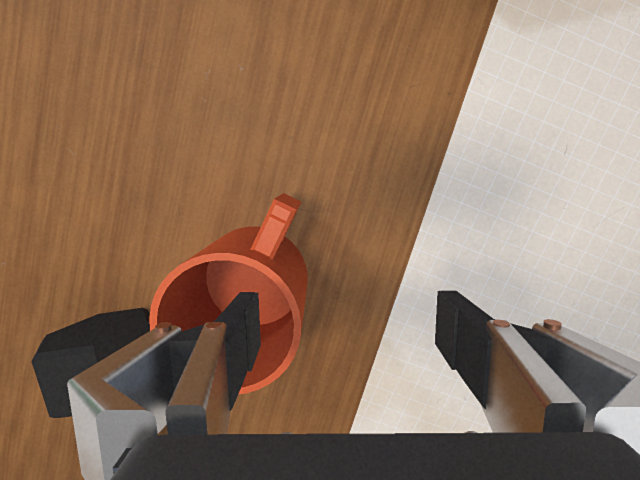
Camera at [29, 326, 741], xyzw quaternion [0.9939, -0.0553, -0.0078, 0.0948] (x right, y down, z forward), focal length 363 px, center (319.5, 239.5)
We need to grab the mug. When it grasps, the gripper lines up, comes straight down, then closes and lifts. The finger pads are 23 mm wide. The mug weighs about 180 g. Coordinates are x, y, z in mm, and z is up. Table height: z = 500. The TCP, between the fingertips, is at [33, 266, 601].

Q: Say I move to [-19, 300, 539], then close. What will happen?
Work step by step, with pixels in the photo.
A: Open fingertips: [179, 226] and [306, 225]
Their height above the table: 39 mm
Way in: clear.
The fingers overlap it by 41 mm from their tips.
Width at the pads: 47 mm
Once gripped, the pads press on it head-on.
Weight: about 180 g
Center of mass: [249, 285], 33 mm horizontally from the middle of where it's gripped
The pads can hold that.
Answer: It's held firmly, and lifts cleanly.
